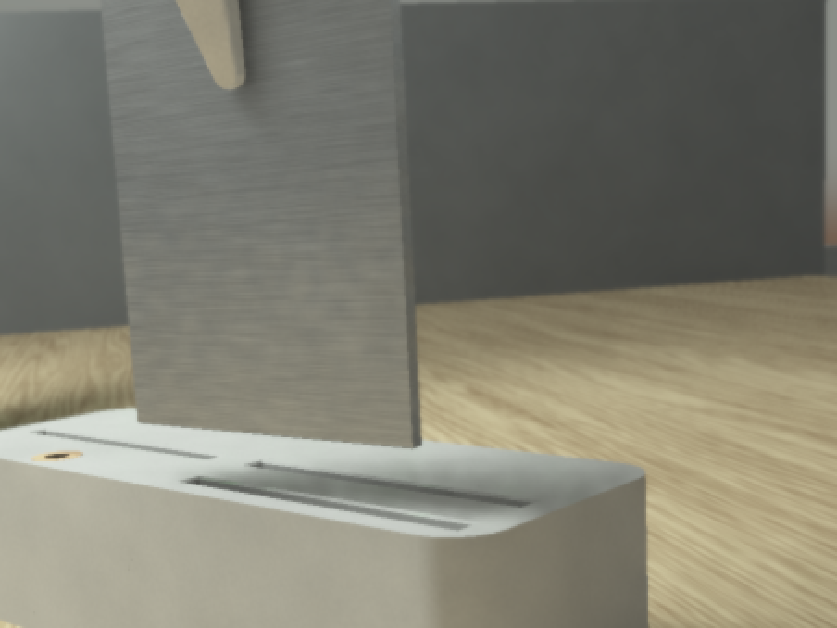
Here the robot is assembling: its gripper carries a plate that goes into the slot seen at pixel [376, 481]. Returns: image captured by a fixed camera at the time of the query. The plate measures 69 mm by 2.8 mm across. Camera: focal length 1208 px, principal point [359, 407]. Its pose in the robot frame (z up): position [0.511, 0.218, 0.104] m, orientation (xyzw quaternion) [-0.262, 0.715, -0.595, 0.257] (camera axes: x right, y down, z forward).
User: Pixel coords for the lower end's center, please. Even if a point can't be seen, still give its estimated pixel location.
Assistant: [267, 433]
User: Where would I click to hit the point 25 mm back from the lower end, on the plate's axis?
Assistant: [258, 300]
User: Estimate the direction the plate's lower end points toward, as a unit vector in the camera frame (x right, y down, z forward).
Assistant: [0.06, 0.99, 0.16]
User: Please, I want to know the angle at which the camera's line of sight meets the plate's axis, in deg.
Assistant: 79.8
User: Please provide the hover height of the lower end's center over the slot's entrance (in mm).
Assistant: 11
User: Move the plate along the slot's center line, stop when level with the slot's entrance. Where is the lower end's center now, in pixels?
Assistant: [271, 493]
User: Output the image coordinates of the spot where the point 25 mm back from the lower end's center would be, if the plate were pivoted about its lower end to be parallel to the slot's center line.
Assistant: [258, 300]
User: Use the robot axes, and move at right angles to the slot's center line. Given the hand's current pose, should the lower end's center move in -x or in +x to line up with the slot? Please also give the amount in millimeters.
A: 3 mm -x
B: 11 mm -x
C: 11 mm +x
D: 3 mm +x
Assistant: B
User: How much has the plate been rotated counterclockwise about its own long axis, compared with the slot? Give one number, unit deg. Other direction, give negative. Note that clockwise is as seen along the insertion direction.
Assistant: 5.1
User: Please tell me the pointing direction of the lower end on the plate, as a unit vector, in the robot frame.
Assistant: [0.00, 0.00, -1.00]
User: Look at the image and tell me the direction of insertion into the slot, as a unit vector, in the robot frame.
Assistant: [0.00, 0.00, -1.00]
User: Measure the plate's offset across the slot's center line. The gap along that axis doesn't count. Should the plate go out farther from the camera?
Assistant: Yes
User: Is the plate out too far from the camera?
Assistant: No
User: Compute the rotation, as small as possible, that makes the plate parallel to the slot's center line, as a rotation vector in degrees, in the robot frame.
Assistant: [0, 0, 0]
